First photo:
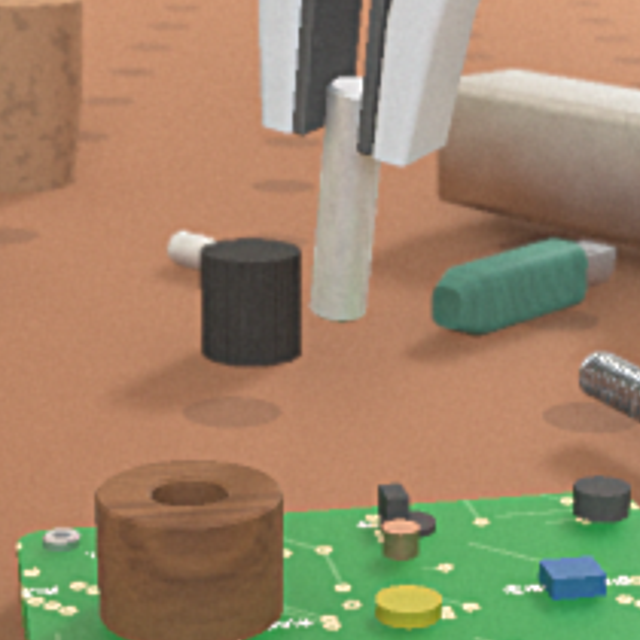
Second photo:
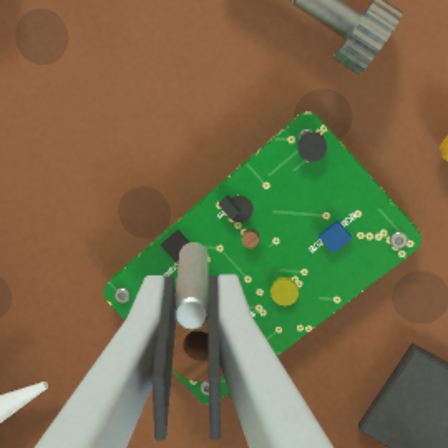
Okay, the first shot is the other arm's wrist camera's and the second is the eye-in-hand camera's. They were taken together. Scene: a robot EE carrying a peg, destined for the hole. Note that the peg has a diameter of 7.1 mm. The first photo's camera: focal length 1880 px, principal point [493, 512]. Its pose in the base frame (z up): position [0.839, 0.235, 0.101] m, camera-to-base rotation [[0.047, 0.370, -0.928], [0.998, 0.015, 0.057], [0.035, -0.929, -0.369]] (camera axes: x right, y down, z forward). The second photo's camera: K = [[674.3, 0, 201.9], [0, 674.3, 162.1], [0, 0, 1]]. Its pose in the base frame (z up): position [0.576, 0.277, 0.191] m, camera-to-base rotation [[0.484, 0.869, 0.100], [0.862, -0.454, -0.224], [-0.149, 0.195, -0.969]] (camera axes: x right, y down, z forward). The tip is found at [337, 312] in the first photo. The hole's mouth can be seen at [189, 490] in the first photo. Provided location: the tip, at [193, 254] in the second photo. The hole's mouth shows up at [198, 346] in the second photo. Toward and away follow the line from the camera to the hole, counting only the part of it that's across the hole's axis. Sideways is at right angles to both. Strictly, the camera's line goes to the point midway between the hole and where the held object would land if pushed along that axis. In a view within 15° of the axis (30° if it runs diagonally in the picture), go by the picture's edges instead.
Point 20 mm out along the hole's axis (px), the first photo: [184, 322]
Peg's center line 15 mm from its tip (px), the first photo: [347, 199]
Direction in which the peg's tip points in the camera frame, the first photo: [-0.12, 0.86, 0.49]
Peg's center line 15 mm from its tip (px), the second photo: [192, 282]
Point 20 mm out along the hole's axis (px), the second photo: [186, 384]
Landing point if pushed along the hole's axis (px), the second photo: [202, 237]
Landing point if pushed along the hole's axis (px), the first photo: [337, 418]
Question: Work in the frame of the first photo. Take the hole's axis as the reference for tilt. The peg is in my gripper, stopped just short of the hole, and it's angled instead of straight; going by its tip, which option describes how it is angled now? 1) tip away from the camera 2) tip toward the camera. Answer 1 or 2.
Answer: 1
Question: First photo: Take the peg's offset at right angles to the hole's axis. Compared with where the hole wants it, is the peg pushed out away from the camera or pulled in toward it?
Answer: Pushed out
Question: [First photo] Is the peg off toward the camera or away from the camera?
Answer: away from the camera
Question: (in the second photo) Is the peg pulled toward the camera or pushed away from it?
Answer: pulled
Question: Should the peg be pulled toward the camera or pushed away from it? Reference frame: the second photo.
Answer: pushed
